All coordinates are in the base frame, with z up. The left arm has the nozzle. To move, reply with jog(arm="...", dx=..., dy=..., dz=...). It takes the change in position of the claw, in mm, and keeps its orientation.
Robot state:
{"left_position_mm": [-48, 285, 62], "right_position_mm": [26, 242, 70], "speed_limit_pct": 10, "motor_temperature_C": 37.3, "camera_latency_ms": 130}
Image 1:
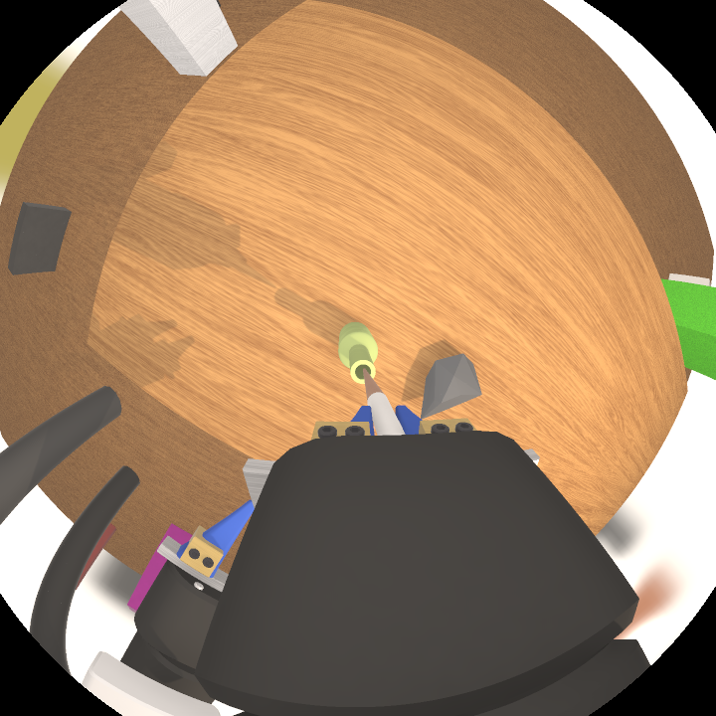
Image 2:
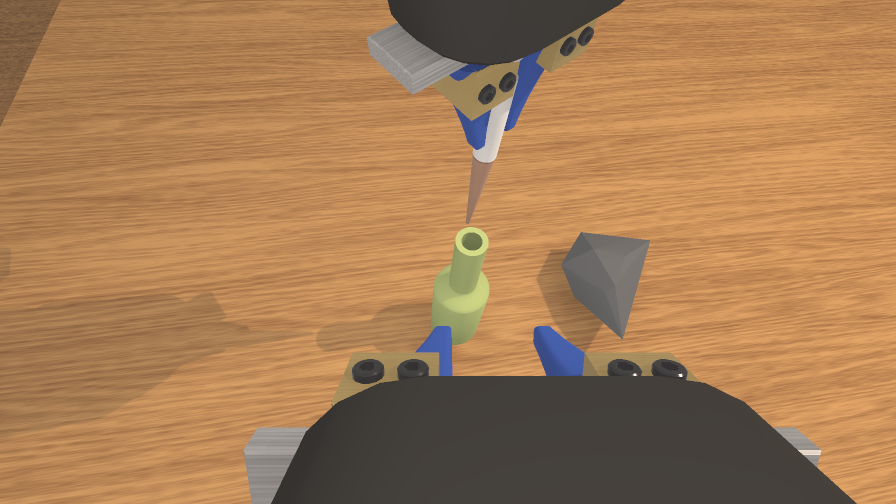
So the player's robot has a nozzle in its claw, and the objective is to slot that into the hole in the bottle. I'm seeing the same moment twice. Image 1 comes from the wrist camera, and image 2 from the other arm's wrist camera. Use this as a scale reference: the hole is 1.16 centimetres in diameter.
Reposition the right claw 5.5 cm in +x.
jog(arm="right", dx=55, dy=0, dz=0)
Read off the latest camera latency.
130 ms
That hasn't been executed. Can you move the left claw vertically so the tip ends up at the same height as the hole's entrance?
jog(arm="left", dx=0, dy=0, dz=-12)
